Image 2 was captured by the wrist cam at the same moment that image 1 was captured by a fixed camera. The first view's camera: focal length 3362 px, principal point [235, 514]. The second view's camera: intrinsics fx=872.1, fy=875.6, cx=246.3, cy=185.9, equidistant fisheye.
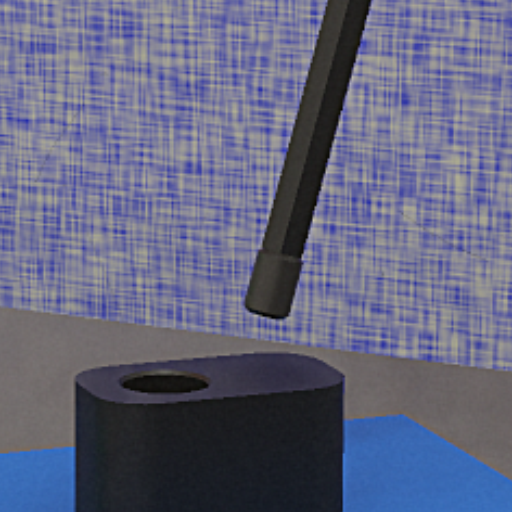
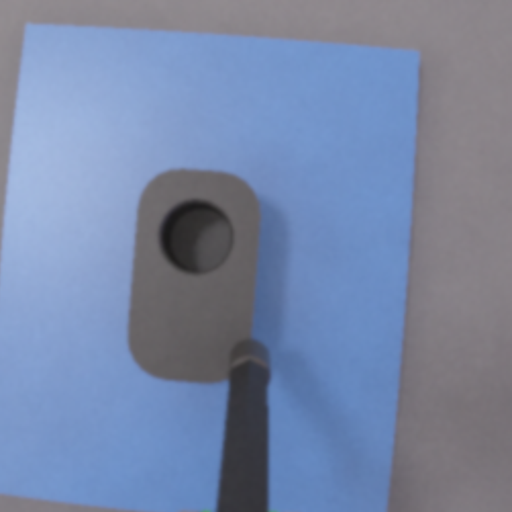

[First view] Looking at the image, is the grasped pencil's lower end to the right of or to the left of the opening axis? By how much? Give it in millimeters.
right, 19.8 mm
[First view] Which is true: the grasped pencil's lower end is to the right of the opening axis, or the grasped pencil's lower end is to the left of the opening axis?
right
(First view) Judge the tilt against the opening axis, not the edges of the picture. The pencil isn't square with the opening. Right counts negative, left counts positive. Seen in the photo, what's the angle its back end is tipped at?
-14.5°
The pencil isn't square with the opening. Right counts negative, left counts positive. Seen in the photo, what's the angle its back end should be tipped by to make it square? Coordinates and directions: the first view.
14.5°
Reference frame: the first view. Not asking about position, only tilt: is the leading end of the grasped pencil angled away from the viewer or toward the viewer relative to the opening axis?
toward
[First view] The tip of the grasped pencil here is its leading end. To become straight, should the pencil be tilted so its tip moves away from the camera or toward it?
It should be tilted so its tip moves away from the camera.
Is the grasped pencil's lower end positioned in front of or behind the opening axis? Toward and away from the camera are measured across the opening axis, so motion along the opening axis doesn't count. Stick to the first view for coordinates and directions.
behind
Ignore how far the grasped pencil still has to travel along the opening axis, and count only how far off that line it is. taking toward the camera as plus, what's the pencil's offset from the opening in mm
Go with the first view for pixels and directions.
-24.2 mm
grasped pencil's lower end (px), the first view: [264, 314]
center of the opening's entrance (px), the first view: [164, 381]
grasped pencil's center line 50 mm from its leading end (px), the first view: [329, 74]
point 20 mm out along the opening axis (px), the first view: [165, 282]
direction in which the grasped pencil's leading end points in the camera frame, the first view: [-0.26, 0.95, 0.18]
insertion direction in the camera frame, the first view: [-0.01, 0.96, 0.29]
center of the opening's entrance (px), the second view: [195, 236]
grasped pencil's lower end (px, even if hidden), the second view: [250, 356]
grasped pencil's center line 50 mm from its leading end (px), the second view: [245, 456]
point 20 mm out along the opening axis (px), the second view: [190, 233]
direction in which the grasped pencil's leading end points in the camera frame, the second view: [0.02, -0.18, 0.98]
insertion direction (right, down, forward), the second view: [0.01, 0.10, 1.00]
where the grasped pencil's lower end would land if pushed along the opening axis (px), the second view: [250, 353]
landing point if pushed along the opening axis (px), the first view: [264, 352]
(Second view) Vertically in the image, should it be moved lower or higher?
Higher
